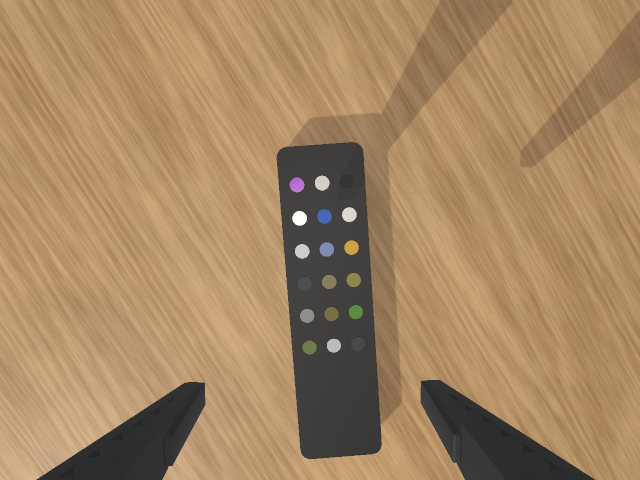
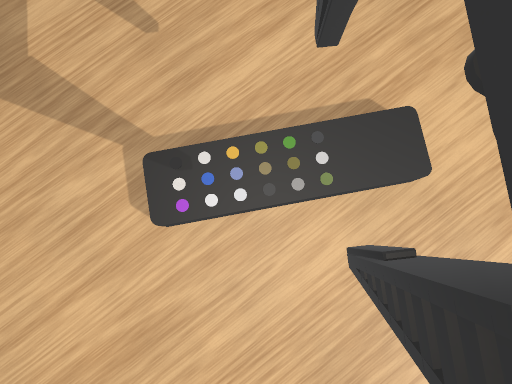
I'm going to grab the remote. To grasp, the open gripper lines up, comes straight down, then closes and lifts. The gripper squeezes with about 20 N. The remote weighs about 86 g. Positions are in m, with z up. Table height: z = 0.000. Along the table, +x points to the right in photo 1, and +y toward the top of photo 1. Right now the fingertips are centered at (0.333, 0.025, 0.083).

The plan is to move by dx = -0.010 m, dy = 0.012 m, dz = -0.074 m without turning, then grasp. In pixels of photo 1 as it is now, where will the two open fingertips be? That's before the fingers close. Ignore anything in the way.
(224, 303) and (363, 302)

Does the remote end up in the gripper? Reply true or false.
false

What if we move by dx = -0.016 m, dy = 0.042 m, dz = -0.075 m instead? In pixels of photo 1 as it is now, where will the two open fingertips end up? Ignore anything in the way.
(210, 244) and (351, 244)

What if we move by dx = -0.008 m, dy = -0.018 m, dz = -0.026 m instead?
(202, 407) and (381, 406)

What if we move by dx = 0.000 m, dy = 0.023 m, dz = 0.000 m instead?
(203, 324) and (421, 323)
